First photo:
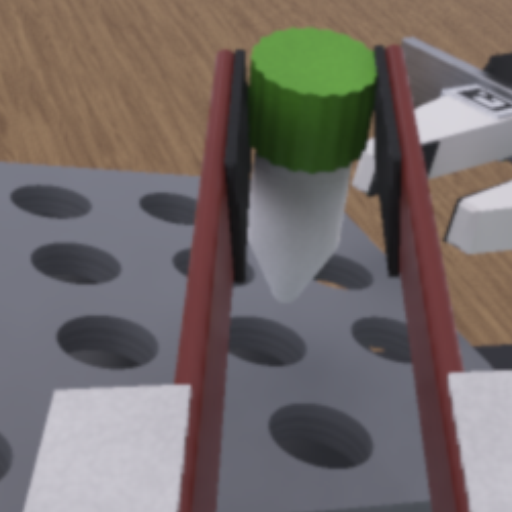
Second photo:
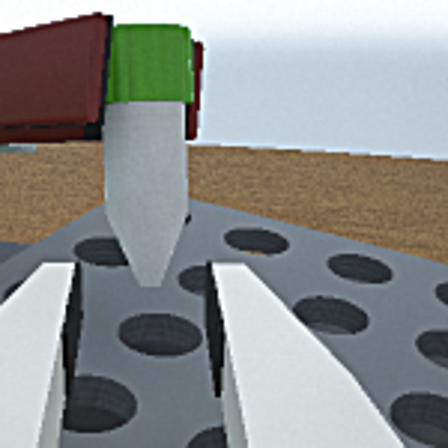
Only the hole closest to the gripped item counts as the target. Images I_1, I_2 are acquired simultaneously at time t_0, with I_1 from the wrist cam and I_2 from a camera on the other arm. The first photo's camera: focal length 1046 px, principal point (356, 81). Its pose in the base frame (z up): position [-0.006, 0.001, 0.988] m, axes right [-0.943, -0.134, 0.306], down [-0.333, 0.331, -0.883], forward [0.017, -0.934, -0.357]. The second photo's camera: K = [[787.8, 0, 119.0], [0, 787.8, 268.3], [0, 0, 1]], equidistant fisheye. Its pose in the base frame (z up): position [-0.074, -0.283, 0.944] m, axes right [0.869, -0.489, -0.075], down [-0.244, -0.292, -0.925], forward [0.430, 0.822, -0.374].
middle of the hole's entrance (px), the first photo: (260, 340)
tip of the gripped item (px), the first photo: (285, 295)
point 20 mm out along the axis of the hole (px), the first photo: (286, 242)
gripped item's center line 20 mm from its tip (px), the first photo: (296, 209)
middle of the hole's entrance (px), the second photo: (160, 333)
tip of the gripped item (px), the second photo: (150, 285)
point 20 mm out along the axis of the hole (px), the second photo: (168, 244)
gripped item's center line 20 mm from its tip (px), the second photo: (146, 183)
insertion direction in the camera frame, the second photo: [-0.05, 0.90, 0.44]
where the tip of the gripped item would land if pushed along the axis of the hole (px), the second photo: (146, 332)
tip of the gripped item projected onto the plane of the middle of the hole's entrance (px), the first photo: (271, 347)
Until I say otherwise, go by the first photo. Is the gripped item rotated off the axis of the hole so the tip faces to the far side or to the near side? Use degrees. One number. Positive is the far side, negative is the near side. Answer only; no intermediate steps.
18
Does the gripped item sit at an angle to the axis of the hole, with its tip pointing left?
no
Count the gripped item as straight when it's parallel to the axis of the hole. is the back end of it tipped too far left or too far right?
left
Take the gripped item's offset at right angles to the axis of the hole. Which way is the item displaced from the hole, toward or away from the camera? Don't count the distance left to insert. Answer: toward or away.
toward
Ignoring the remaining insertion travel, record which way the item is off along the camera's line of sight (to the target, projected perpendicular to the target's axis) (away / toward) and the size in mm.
Toward, 1.8 mm
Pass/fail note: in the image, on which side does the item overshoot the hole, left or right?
Right
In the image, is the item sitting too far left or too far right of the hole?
Right
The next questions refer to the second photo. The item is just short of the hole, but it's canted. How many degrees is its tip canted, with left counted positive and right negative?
-7°
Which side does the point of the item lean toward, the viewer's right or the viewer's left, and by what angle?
The viewer's right, 7°
